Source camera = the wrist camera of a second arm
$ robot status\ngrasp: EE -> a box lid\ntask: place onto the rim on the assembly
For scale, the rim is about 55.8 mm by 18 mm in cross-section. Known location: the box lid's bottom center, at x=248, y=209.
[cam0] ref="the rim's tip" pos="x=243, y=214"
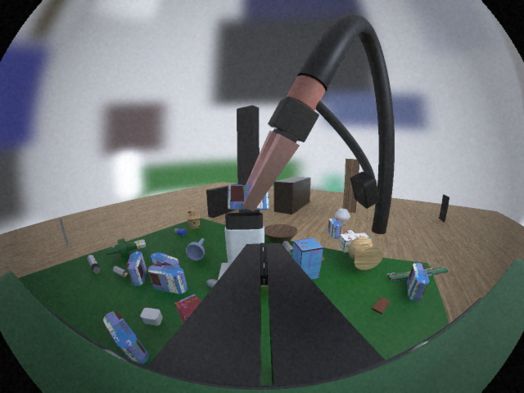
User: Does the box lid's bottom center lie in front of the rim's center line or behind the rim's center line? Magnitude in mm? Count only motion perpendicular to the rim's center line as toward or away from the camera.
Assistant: Hard to tell from this view: probably between 5 mm in front and 15 mm behind. I'd look again from closer, or from another side.

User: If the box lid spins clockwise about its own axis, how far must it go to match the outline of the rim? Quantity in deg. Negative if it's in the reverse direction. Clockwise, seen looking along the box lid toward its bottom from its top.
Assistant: 1.6

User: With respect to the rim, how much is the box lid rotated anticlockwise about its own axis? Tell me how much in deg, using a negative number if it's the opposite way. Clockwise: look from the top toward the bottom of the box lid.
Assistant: 1.6

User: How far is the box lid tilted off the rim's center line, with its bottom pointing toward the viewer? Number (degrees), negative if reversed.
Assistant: 18.1

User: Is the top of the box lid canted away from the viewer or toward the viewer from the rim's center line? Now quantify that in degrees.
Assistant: 18.1° away

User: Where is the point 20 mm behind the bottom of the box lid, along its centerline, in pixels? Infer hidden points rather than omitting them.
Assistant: x=248, y=196

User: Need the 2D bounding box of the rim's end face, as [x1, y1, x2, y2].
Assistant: [225, 212, 262, 216]

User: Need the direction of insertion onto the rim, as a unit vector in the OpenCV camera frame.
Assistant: [0.01, 0.98, 0.21]

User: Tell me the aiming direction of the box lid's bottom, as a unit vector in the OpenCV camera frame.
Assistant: [0.01, 0.99, -0.11]

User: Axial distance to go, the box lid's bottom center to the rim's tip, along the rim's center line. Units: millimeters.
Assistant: 6 mm

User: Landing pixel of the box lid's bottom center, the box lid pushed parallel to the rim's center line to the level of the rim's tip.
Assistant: x=248, y=213

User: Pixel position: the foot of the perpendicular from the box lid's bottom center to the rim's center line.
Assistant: x=243, y=210

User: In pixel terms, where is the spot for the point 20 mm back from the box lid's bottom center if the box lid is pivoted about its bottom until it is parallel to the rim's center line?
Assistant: x=248, y=196
